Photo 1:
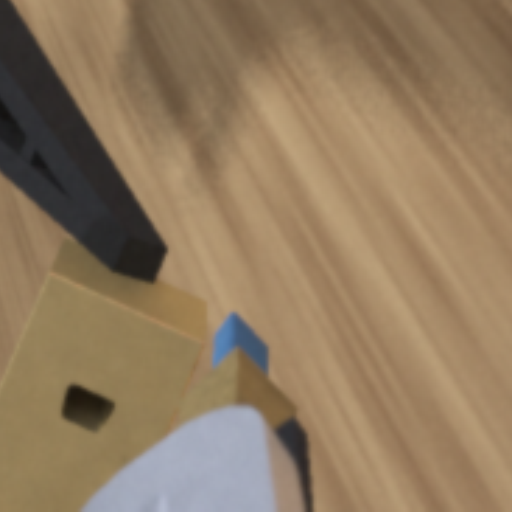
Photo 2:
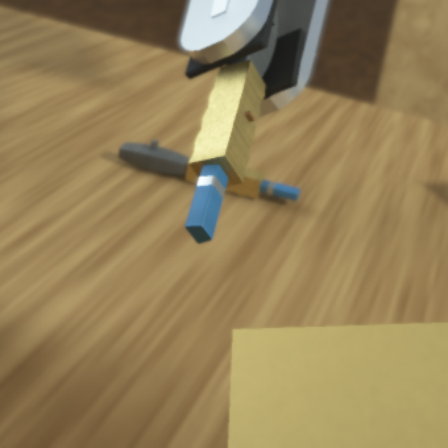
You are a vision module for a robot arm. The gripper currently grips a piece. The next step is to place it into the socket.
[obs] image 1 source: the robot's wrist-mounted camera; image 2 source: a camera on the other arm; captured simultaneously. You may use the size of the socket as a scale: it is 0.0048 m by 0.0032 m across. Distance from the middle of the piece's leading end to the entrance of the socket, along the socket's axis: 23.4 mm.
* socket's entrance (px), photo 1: (86, 408)
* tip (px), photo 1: (240, 339)
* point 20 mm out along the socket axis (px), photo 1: (66, 484)
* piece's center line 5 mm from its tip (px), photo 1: (238, 367)
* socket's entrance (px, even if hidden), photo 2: (325, 361)
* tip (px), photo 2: (199, 234)
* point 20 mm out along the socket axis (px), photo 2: (318, 216)
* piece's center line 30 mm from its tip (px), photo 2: (239, 90)
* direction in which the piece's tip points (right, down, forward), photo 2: [-0.12, 0.67, -0.73]
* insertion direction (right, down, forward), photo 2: [0.03, 0.70, -0.71]
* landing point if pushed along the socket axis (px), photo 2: (185, 398)
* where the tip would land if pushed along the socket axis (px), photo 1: (237, 274)

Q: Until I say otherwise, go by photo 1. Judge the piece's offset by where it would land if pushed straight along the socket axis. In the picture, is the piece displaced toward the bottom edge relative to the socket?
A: No

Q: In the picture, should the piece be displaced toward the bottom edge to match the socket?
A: Yes

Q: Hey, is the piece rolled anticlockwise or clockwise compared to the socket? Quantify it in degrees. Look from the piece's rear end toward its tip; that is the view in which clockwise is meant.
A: clockwise, 23 deg

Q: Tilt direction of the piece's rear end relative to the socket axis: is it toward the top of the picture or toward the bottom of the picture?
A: down

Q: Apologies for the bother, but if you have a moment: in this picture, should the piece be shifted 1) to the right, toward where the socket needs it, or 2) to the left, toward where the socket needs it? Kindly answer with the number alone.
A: 2

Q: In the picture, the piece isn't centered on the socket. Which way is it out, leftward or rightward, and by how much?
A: Rightward, 13.9 mm

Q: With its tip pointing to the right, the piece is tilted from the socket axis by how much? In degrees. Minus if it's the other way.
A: 2

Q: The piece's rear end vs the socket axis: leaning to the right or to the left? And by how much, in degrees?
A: left, 2 deg
